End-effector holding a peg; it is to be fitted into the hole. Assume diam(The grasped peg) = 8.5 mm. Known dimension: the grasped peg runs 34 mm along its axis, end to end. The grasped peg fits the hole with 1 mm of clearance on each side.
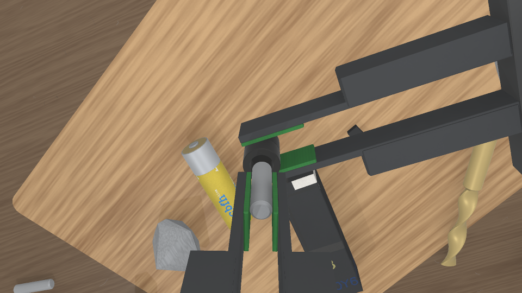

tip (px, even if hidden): (262, 169)
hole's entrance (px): (261, 165)
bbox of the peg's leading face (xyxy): [254, 162, 269, 175]
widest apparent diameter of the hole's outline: 24 px
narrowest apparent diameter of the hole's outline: 21 px
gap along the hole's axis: 2.6 mm
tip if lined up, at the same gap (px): (261, 168)
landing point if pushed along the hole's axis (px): (262, 166)

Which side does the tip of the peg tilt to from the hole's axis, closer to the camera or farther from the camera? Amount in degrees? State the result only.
0°
